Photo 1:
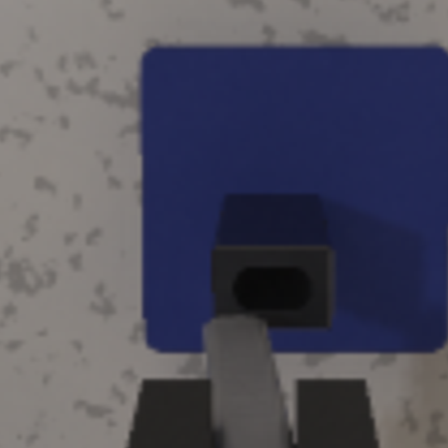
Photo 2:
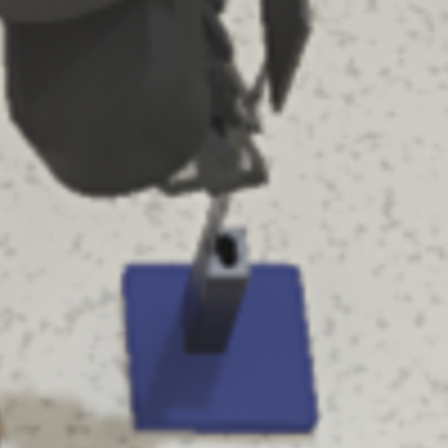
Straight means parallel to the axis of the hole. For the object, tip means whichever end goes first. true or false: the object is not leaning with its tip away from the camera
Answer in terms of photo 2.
false

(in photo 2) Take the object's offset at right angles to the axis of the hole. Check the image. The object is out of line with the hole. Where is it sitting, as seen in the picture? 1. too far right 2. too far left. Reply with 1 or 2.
2

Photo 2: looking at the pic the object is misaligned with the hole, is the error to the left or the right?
to the left

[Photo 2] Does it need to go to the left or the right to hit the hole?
right

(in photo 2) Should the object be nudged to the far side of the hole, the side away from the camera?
No

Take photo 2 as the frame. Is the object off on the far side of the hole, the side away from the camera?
Yes
